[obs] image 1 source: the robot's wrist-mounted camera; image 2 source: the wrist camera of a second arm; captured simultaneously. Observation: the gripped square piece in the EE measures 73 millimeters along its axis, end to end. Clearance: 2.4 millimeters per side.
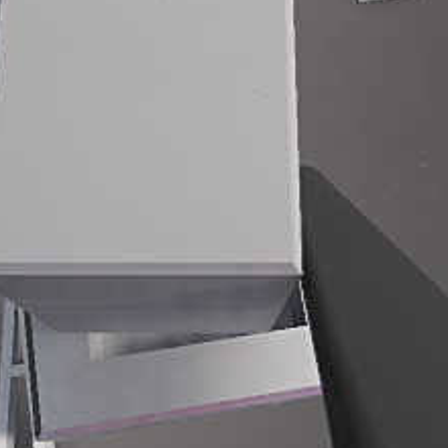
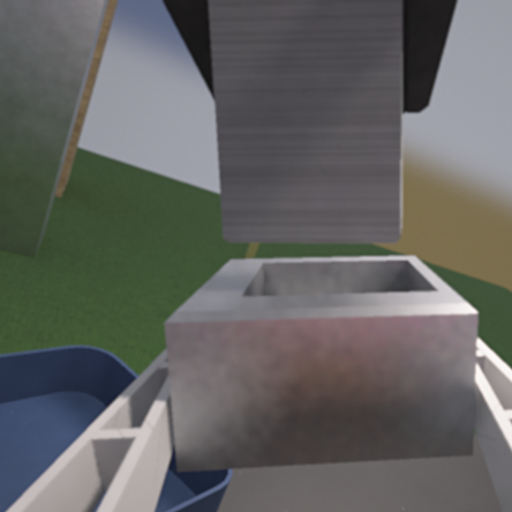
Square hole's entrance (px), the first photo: (183, 236)
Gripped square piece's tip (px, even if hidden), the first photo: (165, 230)
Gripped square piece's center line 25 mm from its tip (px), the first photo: (158, 201)
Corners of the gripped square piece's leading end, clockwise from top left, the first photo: (75, 140), (258, 140), (261, 327), (65, 327)
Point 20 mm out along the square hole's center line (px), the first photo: (180, 215)
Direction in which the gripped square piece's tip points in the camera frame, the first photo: [0.00, 0.33, 0.94]
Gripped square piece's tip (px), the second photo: (324, 233)
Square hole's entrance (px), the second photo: (338, 275)
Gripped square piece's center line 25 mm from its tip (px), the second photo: (322, 137)
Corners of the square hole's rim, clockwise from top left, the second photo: (263, 262), (407, 259), (438, 291), (240, 296)
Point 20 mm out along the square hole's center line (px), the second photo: (337, 202)
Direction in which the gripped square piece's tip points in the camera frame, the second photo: [0.01, 0.98, 0.20]
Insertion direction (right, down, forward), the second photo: [0.01, 0.98, 0.20]
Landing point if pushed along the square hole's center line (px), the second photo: (325, 275)
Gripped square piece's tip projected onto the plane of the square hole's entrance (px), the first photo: (167, 242)
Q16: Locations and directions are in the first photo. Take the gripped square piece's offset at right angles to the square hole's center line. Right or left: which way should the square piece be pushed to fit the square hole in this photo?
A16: It should be pushed to the right.
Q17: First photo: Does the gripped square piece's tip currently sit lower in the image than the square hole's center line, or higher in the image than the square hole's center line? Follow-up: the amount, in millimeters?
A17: 1.3 mm lower
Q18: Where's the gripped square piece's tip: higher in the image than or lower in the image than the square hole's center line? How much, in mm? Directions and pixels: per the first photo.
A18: 1.3 mm lower
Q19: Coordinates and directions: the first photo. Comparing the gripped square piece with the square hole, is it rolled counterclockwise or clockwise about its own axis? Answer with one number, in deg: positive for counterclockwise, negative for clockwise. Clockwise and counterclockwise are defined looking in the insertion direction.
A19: -9.1
